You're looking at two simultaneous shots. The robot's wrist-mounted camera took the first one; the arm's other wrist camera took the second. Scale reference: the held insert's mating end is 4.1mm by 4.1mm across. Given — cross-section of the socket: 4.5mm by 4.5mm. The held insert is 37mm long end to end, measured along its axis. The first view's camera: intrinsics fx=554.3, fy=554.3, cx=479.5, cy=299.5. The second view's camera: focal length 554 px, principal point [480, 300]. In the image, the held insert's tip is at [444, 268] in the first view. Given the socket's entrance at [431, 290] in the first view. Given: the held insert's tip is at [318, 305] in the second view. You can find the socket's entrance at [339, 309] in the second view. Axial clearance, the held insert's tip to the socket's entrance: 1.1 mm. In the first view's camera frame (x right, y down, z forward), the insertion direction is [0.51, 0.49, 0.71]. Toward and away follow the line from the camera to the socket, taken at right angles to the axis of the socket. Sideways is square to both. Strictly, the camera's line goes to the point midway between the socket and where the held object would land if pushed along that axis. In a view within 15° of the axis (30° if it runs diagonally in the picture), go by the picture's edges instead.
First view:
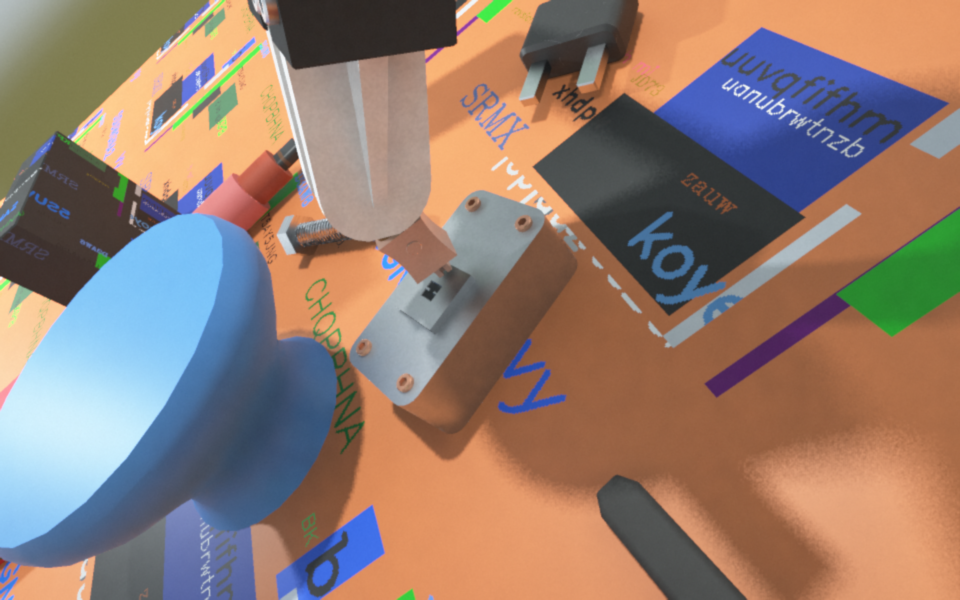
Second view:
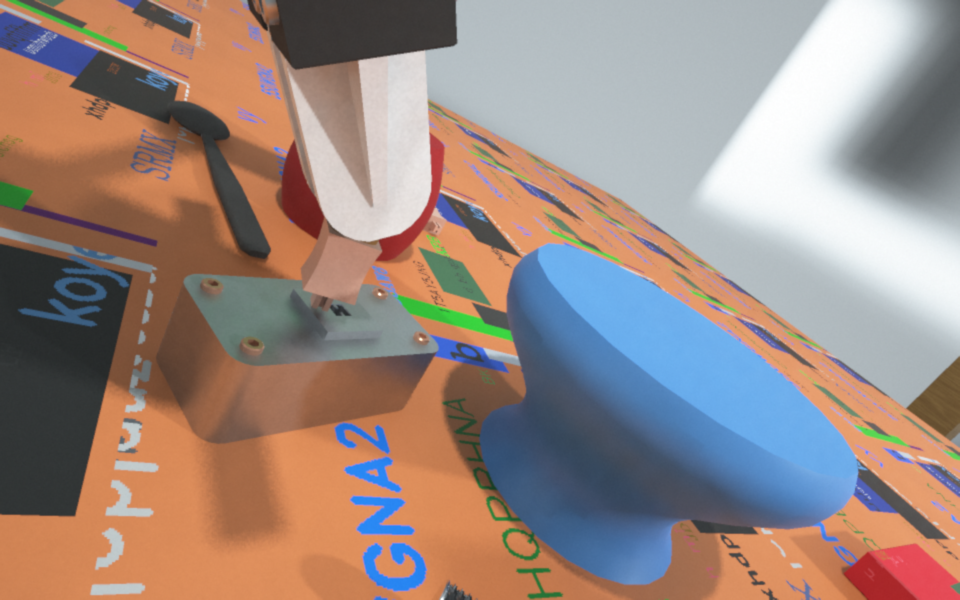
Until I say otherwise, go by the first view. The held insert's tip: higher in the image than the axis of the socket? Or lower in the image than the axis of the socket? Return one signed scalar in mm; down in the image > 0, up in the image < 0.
-7
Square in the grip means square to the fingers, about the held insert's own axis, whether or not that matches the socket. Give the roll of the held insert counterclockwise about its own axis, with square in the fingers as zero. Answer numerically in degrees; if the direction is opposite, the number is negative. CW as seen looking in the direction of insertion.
-9
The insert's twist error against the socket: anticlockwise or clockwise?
The twist error is clockwise.
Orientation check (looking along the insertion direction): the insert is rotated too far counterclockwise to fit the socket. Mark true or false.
False
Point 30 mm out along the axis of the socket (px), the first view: [353, 223]
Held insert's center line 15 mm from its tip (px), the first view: [409, 235]
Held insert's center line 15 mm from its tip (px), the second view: [343, 253]
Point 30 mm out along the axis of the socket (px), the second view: [390, 206]
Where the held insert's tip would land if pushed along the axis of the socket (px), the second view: [316, 309]
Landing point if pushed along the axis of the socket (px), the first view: [446, 271]
